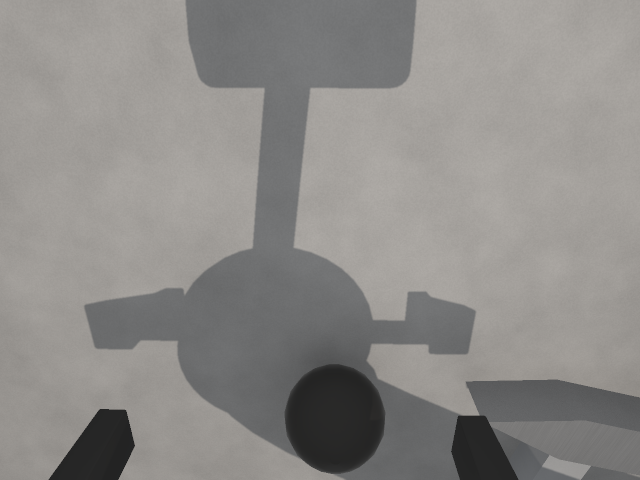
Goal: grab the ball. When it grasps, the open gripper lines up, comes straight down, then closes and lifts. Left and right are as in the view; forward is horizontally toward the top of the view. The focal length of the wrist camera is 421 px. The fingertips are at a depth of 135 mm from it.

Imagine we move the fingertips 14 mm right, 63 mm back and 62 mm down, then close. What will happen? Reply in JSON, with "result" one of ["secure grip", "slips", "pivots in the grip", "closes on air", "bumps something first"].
{"result": "secure grip"}
